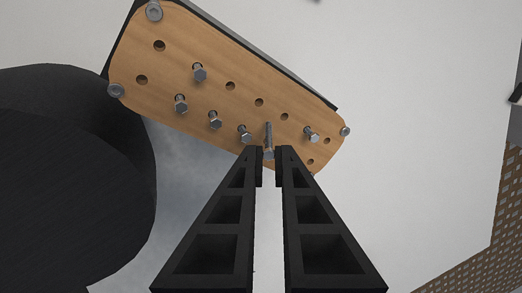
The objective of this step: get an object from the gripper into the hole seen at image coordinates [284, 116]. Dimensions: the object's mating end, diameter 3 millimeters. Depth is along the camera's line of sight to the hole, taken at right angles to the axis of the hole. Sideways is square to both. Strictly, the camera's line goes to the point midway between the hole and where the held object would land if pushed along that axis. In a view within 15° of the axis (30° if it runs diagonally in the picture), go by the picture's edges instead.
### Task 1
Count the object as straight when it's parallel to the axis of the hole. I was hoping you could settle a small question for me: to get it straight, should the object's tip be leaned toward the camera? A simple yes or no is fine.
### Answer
Yes

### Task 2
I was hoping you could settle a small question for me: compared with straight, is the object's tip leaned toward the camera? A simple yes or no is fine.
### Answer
No

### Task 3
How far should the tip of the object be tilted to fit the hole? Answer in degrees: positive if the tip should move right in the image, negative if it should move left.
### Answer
-15°

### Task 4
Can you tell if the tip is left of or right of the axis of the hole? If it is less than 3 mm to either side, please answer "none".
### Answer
Left
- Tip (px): (268, 123)
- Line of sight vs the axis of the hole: 33 deg
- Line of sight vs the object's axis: 27 deg
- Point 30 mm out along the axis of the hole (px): (311, 149)
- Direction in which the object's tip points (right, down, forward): [0.00, -0.54, 0.84]
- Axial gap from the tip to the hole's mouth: 2.8 mm
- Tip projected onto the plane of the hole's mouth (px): (266, 120)
